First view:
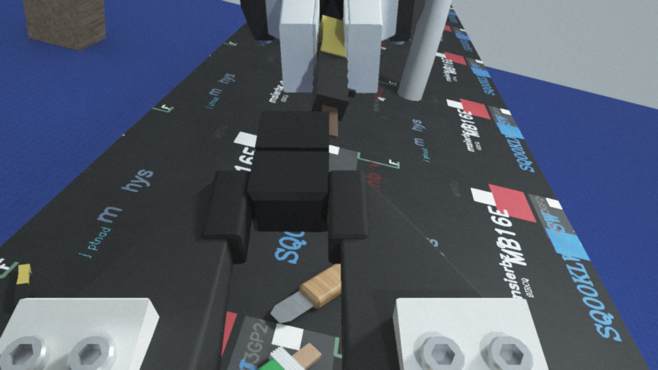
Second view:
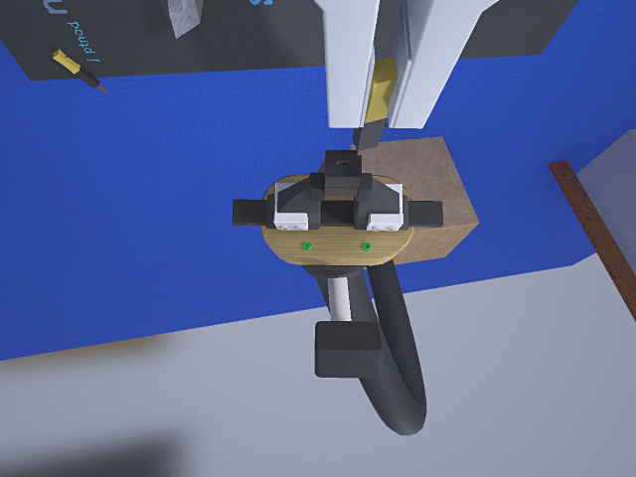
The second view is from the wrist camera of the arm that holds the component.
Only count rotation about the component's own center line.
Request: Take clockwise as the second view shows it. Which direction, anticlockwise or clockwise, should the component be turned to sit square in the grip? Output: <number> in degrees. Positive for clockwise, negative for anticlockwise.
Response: 16
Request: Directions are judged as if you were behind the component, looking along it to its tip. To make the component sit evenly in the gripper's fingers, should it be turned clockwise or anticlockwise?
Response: clockwise
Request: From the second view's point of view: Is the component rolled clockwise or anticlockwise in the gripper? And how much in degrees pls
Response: 16 degrees anticlockwise
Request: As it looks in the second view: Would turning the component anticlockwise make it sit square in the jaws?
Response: no
